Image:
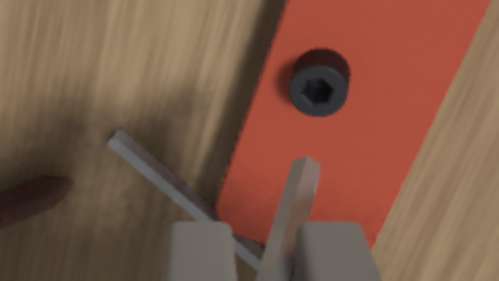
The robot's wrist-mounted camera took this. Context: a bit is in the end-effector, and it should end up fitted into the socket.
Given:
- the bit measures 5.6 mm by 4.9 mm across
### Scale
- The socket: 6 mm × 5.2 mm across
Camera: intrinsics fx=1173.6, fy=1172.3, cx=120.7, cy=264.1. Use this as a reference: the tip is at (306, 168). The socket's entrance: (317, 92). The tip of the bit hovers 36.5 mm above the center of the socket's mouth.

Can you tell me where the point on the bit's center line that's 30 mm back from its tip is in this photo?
(276, 271)
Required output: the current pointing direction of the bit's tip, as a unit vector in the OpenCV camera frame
[0.27, -0.59, 0.76]
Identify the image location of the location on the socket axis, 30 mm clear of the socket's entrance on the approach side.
(300, 173)
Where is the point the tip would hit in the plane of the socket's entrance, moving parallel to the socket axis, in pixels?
(326, 68)
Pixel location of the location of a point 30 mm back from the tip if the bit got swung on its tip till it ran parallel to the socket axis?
(284, 274)
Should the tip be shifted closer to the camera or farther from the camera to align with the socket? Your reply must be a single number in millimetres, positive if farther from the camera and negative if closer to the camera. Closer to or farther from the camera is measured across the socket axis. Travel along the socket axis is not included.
+6
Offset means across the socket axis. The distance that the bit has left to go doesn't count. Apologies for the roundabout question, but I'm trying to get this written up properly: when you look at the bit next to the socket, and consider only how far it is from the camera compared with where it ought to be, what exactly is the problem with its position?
It's too close to the camera
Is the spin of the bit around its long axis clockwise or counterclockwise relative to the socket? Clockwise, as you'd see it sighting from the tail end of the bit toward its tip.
counterclockwise
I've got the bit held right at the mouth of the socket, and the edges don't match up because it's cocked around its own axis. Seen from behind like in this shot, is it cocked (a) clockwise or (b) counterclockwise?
b
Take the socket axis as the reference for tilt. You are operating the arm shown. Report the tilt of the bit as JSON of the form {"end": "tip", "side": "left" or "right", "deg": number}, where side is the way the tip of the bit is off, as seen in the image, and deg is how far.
{"end": "tip", "side": "right", "deg": 2.4}
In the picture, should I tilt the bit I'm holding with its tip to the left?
Yes
